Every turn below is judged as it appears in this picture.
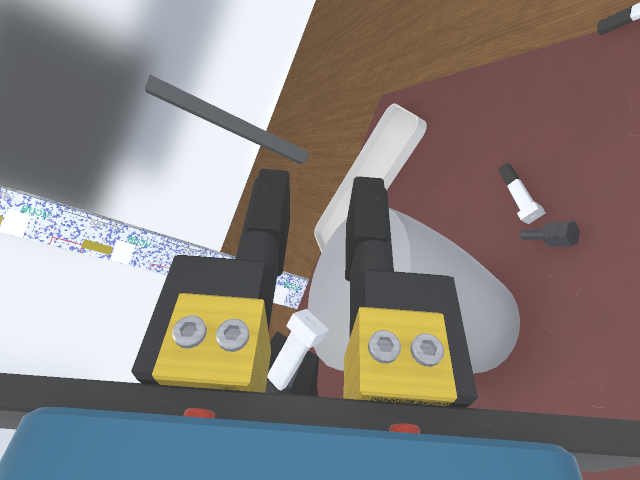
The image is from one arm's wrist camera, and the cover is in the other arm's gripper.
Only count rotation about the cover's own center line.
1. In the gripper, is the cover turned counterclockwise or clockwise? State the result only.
clockwise
